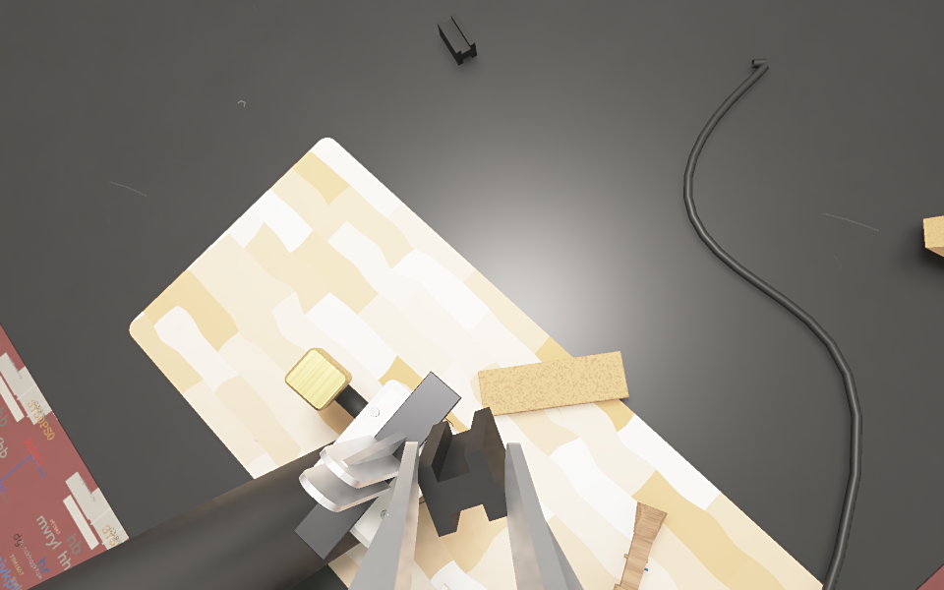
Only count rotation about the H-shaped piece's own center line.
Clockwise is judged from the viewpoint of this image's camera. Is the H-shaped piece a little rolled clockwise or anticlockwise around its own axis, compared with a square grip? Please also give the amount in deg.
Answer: anticlockwise, 21°

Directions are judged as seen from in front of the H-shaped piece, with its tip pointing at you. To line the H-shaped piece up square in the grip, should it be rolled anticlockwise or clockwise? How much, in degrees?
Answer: anticlockwise, 21°

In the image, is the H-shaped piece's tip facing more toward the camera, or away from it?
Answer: away

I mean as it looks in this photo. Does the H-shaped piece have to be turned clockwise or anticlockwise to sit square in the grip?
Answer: clockwise

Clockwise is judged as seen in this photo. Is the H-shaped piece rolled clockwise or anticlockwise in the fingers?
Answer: anticlockwise
